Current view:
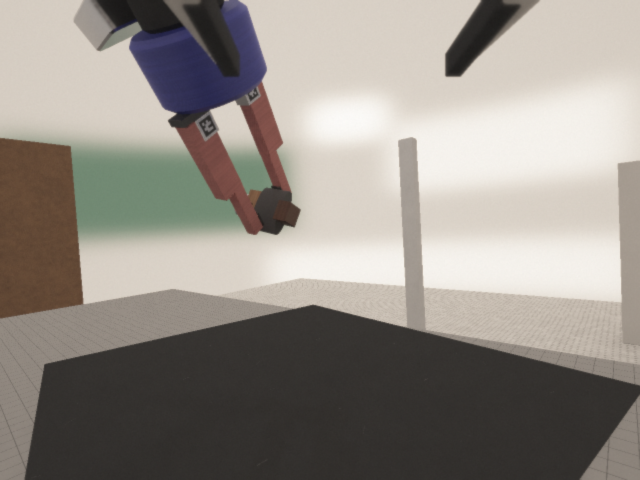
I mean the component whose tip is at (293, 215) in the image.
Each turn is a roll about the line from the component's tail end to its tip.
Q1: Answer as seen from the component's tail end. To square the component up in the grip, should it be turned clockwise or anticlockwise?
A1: anticlockwise

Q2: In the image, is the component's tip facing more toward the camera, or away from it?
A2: toward

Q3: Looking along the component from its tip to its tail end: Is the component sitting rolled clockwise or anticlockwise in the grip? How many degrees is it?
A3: anticlockwise, 28.4°

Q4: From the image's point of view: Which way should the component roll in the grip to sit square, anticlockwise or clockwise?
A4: clockwise
